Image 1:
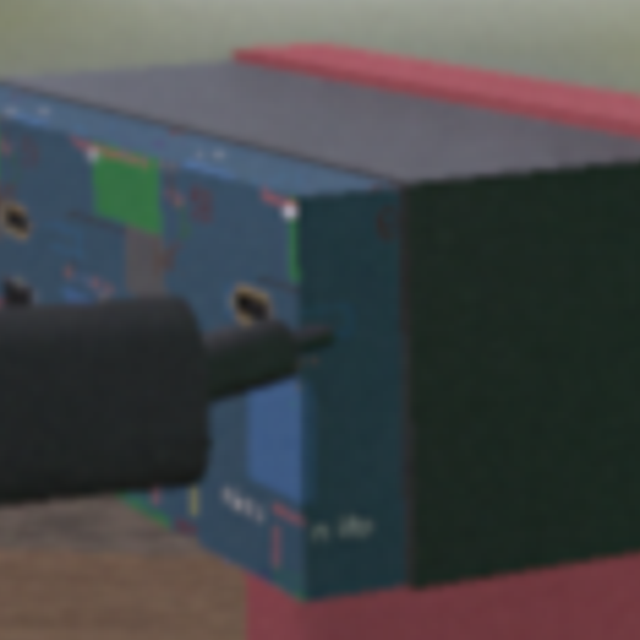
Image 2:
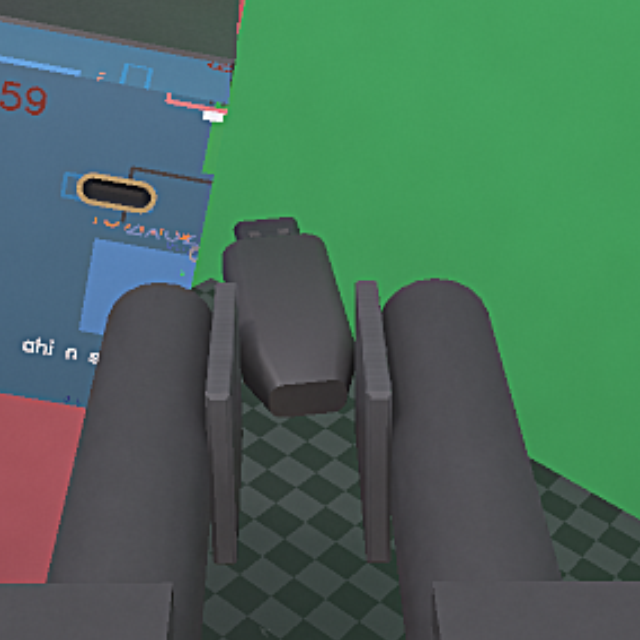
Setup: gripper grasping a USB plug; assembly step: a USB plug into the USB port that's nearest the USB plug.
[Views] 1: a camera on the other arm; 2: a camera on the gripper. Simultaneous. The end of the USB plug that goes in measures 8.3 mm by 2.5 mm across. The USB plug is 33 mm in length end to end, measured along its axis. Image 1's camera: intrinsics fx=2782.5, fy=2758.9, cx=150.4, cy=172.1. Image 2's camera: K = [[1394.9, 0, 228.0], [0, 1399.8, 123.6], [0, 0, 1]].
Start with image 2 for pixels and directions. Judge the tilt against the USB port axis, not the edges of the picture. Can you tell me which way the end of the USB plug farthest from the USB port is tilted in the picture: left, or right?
Right
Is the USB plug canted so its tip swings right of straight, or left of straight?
Left
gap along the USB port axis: 1.8 mm
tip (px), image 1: (315, 336)
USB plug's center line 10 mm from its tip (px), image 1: (243, 357)
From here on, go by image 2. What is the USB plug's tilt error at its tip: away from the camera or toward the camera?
The tip is off by 7° toward the camera.
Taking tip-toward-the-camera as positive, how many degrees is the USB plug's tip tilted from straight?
7 degrees
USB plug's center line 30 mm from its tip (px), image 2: (304, 382)
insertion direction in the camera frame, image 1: [0.91, -0.09, 0.40]
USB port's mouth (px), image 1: (252, 307)
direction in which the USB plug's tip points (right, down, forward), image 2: [-0.12, -0.51, 0.85]
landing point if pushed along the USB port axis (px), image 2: (265, 219)
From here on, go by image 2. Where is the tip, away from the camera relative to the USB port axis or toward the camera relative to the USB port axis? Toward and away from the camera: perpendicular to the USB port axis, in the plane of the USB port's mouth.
away
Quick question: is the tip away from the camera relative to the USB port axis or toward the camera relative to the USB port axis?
away
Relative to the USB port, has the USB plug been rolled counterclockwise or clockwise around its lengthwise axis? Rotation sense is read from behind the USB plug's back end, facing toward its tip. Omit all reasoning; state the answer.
counterclockwise
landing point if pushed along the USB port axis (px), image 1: (329, 334)
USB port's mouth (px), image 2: (116, 193)
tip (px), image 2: (265, 225)
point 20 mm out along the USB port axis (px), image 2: (99, 270)
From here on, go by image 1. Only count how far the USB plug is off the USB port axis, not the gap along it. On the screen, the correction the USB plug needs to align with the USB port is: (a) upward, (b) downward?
(a) upward
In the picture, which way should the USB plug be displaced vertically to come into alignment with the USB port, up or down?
Up
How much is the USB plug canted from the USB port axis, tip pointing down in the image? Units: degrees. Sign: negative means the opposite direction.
-8
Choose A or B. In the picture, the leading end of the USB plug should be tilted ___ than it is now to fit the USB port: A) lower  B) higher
A
